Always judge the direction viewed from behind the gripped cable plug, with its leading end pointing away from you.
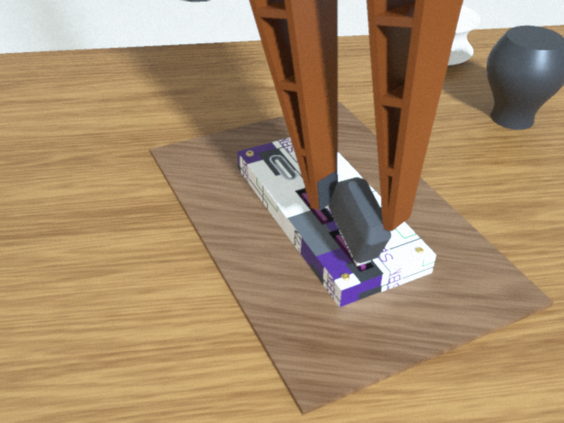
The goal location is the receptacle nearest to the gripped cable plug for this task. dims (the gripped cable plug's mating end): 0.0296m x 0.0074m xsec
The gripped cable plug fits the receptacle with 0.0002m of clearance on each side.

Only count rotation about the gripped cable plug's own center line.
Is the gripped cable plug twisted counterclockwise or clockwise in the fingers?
Clockwise

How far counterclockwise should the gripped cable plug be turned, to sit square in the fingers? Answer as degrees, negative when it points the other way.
31

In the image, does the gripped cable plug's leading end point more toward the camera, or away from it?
Away
